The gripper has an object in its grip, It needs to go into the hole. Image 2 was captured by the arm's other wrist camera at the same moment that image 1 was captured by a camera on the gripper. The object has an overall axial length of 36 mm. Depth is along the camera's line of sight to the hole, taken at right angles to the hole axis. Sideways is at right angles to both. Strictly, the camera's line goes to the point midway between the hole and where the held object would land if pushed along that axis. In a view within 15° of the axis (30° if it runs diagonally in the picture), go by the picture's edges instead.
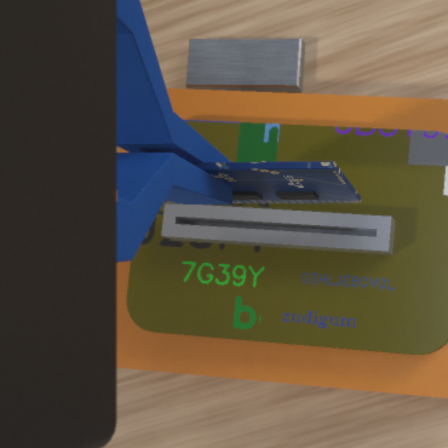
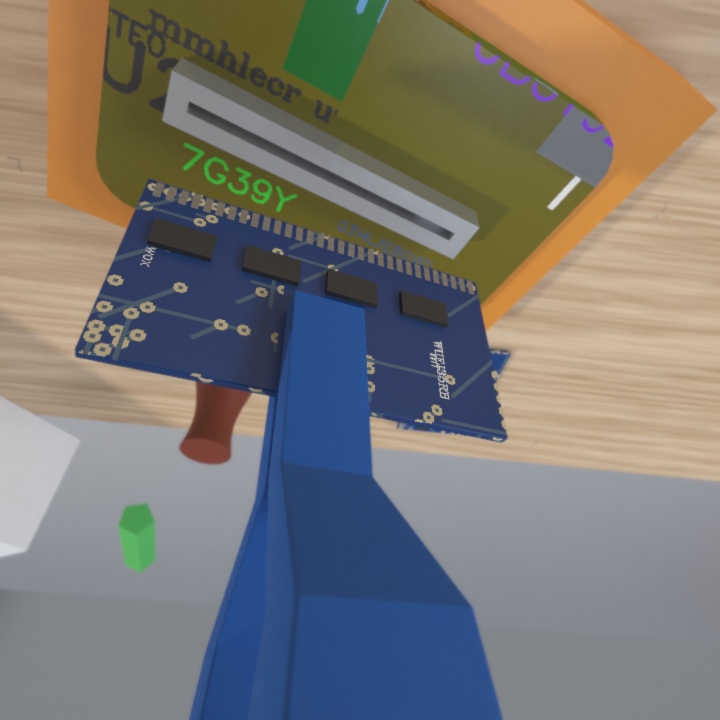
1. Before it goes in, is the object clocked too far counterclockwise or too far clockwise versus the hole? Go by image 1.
counterclockwise

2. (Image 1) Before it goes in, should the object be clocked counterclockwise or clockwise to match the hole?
clockwise

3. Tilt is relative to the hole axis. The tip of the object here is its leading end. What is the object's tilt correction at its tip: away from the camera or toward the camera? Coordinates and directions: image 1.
The tip needs 5° toward the camera.

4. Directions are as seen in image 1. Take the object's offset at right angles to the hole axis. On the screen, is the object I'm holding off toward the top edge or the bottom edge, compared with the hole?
top

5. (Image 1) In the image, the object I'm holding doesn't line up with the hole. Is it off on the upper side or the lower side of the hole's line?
upper
